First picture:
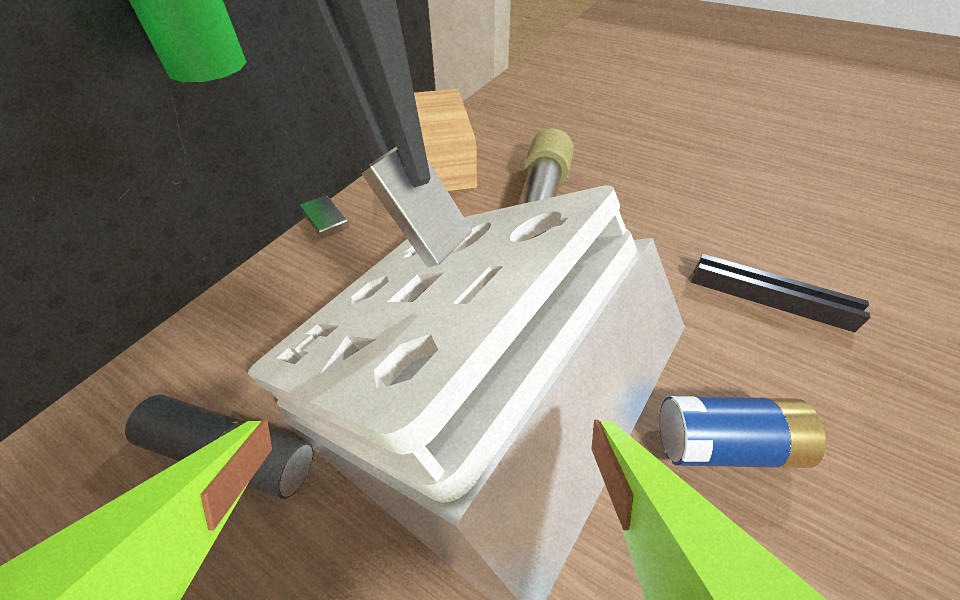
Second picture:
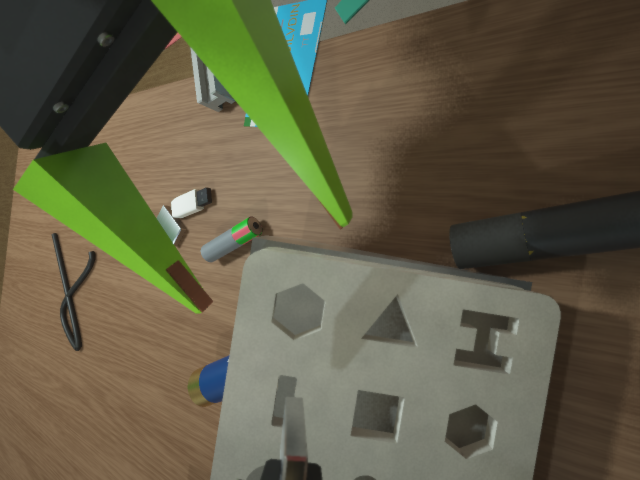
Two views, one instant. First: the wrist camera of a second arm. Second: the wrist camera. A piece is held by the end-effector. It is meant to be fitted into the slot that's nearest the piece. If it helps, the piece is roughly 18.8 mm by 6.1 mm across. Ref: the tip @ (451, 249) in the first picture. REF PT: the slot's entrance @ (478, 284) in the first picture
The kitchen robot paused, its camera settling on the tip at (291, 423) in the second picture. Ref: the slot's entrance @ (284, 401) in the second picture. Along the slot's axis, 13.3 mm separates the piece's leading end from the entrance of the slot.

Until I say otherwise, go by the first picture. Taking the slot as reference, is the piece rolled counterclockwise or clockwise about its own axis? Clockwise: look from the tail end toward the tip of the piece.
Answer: Counterclockwise
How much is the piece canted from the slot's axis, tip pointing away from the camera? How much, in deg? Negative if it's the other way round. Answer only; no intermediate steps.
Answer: -3
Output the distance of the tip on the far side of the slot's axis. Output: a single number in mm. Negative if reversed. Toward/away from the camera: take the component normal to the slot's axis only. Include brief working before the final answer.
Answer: The first picture: tip at (451, 249), slot at (478, 284)
The second picture: tip at (291, 423), slot at (284, 401)
Let g be the gap along the axis, d the offset away from the first picture's camera, and s the offset to the right in the first picture
s ≈ -1.9 mm
In the first picture it looks 13.6 mm out along the axis: 0.92 g + 0.38 d = 13.6
In the second picture it looks 3.9 mm across the axis (right is positive): 0.83 d - 0.56 s = 3.9
Solving: g = 13.4 mm, d = 3.4 mm
=> +3.4
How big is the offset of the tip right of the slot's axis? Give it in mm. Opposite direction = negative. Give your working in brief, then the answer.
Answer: Tip at (451, 249), slot at (478, 284)
Gap along the axis ≈ 13.3 mm
Pushed straight in, it lands at (471, 284)
Its miss has a component of 6.0 px left
Scale that way ≈ 3.13 px/mm
Offset = 6.0 / 3.13 = 1.9 mm
=> -1.9
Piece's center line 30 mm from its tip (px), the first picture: (394, 164)
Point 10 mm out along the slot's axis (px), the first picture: (463, 258)
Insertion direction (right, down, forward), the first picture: [0.46, 0.79, 0.40]
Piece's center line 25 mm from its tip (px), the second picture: (292, 471)
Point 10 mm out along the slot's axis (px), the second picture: (281, 415)
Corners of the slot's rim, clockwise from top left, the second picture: (278, 374), (297, 377), (289, 428), (270, 425)
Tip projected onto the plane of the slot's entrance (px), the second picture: (294, 404)
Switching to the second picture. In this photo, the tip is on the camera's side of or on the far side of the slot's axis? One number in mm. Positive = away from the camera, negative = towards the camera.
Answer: +0.4
